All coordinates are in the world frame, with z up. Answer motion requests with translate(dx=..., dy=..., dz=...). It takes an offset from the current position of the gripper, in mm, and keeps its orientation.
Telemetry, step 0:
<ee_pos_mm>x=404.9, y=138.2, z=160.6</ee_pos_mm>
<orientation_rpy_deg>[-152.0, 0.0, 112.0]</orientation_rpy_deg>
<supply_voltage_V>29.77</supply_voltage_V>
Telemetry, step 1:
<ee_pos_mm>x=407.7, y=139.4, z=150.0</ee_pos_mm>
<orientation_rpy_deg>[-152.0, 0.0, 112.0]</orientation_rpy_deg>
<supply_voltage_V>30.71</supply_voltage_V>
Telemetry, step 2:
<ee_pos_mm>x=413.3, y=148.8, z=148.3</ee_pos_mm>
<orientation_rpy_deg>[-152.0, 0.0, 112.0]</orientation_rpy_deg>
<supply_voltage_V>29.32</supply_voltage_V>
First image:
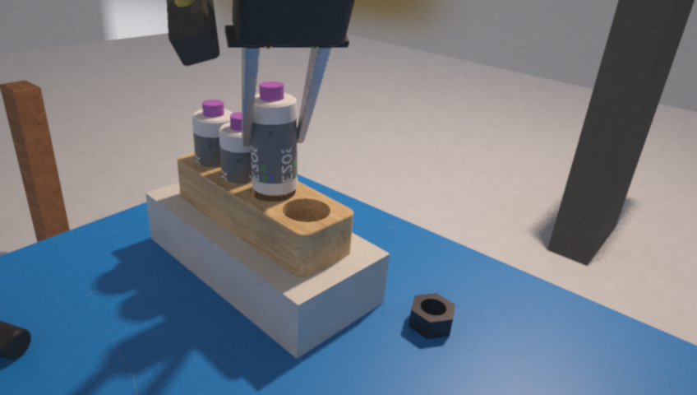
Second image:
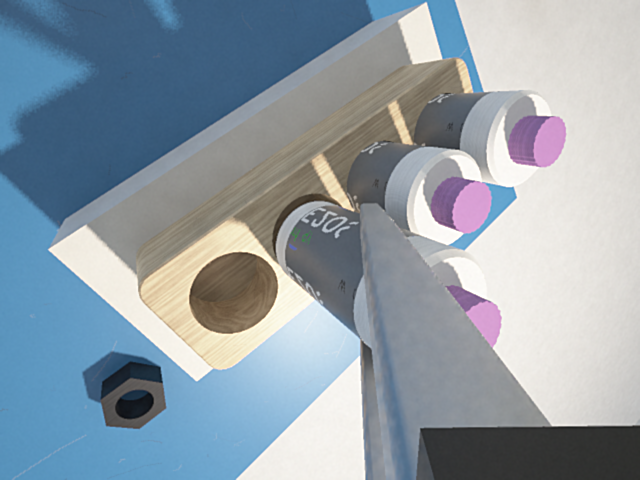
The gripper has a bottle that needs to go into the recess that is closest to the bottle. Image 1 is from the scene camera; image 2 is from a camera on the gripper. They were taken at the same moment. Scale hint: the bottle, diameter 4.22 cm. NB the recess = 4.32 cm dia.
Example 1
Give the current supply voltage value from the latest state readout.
29.32 V
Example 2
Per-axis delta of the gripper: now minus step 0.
x=8.4, y=10.6, z=-12.3
